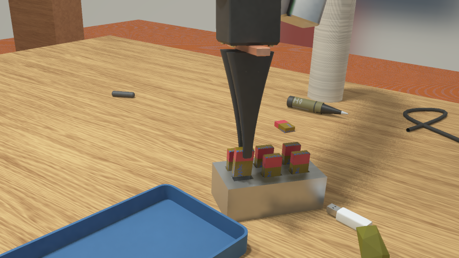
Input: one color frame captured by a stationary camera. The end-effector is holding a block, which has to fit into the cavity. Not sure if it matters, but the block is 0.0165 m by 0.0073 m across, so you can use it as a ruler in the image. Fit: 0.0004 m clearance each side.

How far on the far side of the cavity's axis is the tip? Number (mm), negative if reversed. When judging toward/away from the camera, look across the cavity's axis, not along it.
-0.1
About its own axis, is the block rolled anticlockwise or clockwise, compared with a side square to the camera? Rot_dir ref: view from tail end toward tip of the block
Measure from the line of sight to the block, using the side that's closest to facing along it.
Anticlockwise
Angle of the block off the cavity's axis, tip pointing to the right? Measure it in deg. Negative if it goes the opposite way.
-3
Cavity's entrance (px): [242, 177]
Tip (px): [241, 174]
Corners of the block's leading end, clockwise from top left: [232, 172], [248, 171], [250, 175], [234, 176]
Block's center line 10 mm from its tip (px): [242, 165]
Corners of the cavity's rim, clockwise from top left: [232, 176], [249, 174], [252, 178], [234, 180]
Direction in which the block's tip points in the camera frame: [-0.09, 0.85, 0.52]
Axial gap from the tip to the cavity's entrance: 3.6 mm
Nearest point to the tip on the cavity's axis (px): [242, 174]
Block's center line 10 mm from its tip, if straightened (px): [241, 164]
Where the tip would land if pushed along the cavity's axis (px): [241, 177]
